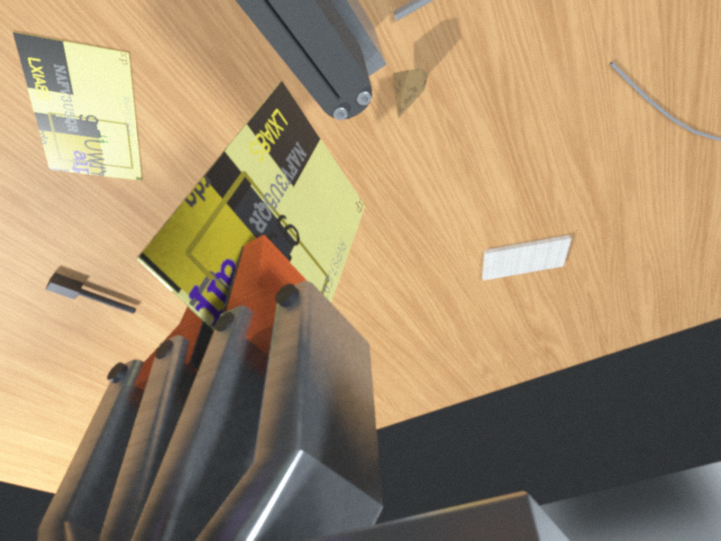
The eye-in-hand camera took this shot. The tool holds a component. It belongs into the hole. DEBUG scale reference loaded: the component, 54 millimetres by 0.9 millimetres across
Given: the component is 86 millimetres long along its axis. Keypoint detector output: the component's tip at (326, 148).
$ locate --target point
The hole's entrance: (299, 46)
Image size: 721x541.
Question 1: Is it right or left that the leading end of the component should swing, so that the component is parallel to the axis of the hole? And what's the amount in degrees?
left, 19 degrees
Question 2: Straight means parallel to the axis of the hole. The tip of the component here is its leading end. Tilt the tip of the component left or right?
Left
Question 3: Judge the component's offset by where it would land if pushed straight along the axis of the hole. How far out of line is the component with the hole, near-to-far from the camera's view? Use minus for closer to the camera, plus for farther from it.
+17.1 mm
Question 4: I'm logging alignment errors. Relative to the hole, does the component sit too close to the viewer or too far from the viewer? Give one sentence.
It sits too far from the viewer.
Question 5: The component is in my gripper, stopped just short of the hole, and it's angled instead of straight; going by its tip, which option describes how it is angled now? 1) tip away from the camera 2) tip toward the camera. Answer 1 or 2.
1
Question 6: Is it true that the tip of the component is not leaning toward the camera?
Yes
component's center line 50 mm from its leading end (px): (278, 239)
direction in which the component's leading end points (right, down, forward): [0.22, -0.68, 0.70]
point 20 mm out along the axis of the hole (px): (301, 70)
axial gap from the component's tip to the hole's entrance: 44.7 mm
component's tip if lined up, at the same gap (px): (304, 105)
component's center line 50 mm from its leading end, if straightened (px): (338, 250)
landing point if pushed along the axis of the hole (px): (319, 86)
